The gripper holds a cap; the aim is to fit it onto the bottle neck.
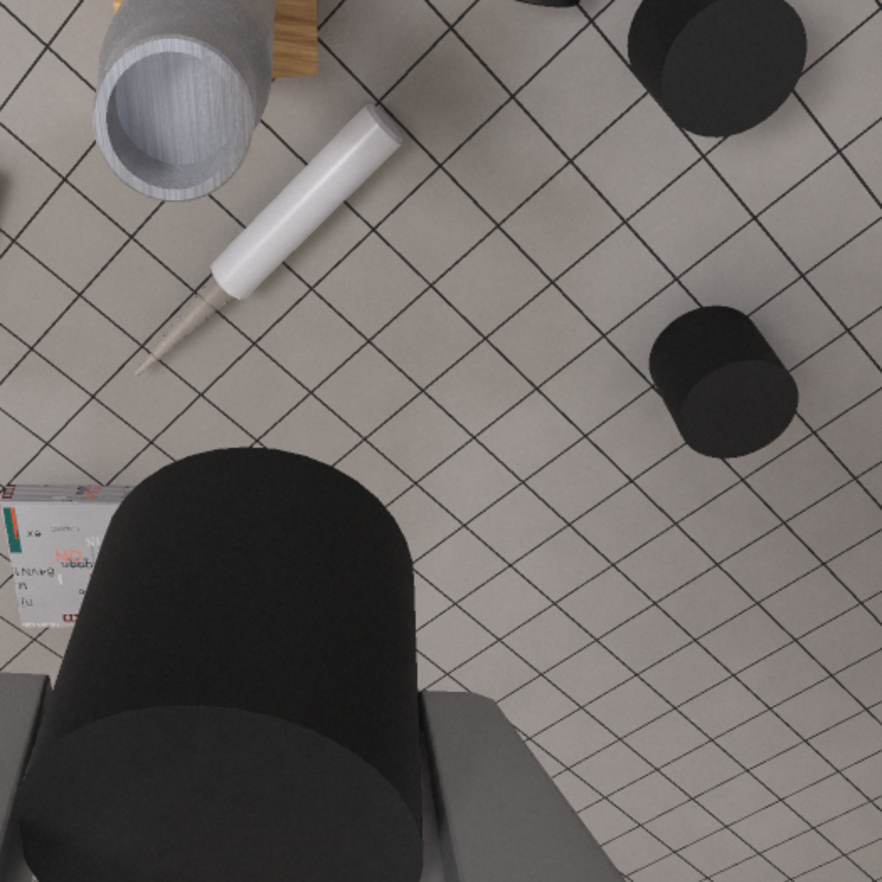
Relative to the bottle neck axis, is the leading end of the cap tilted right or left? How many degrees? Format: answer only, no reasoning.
4 degrees right

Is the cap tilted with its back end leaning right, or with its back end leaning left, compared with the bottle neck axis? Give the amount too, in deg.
4 degrees left

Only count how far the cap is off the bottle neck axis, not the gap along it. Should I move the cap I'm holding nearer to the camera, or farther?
I should move it nearer.

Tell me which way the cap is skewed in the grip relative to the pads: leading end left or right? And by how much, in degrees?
5 degrees right
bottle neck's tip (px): (172, 123)
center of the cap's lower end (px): (255, 579)
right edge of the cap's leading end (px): (409, 607)
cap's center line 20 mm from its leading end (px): (231, 742)
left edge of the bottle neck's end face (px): (95, 111)
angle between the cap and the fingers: 14 degrees
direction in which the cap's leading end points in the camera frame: [0.13, -0.61, 0.78]
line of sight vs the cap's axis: 38 degrees

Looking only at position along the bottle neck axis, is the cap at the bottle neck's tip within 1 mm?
no
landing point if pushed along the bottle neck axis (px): (268, 233)
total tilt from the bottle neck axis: 4 degrees
